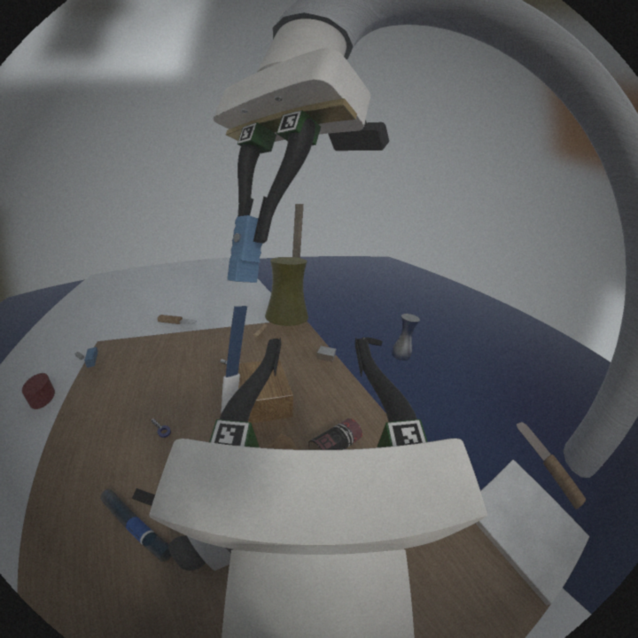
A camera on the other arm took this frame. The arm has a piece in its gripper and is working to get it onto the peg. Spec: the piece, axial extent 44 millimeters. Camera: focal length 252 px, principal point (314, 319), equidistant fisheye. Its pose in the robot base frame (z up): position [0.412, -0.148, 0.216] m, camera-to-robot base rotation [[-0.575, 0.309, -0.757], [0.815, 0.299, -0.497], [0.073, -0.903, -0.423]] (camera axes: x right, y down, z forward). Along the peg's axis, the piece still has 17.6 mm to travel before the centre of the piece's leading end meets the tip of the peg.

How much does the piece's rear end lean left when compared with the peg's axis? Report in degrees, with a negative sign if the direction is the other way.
4
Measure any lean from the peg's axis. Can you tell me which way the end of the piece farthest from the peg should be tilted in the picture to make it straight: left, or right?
Right
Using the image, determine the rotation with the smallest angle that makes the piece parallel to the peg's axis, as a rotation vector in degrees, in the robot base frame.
[-6, 0, -1]
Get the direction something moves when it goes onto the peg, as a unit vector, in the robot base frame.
[0.25, 0.00, -0.97]
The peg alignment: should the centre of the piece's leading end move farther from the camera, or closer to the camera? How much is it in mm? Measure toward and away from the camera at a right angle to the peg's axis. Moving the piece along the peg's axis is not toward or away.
Hard to tell from this view: somewhere between 10 mm closer and 4 mm farther. A closer look or another angle would help.
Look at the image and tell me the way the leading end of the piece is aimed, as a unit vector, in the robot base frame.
[0.26, 0.10, -0.96]
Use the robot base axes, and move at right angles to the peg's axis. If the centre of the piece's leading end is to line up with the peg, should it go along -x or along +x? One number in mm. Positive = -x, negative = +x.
3
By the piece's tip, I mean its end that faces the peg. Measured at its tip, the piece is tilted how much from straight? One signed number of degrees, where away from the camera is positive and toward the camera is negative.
-4°
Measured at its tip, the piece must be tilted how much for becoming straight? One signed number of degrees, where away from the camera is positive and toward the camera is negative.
+4°
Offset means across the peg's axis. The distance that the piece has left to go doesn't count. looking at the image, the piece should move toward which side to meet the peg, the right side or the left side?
the right side
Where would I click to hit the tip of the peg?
(240, 306)
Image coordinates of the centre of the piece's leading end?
(242, 281)
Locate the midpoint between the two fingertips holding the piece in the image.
(248, 241)
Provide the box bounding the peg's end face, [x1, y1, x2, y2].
[233, 305, 248, 307]
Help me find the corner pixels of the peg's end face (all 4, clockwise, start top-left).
(233, 306), (246, 305), (248, 306), (235, 307)
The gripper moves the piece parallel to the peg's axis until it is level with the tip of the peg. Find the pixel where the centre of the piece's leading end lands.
(238, 306)
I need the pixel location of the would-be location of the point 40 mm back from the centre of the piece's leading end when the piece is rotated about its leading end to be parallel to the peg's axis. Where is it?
(253, 223)
